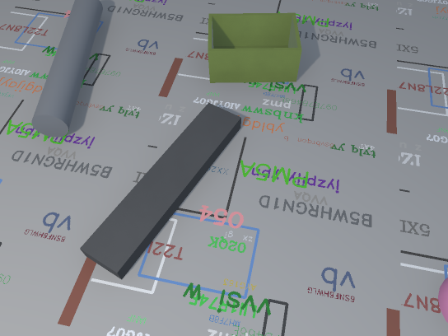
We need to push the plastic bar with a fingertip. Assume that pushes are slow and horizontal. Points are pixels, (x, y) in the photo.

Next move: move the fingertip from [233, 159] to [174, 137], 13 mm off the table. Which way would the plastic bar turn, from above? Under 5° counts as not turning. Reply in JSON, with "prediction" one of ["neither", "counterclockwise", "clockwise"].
{"prediction": "counterclockwise"}
